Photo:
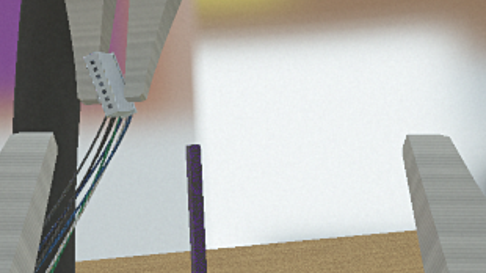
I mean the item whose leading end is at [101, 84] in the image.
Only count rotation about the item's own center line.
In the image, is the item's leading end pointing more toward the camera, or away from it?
toward
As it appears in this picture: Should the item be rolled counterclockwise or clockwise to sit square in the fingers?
clockwise
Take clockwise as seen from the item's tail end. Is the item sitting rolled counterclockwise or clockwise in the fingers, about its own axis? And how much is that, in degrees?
18.9 degrees clockwise
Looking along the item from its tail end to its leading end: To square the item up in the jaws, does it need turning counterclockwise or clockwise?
counterclockwise
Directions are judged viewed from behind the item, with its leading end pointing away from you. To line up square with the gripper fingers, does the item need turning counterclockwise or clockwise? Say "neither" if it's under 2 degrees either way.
counterclockwise
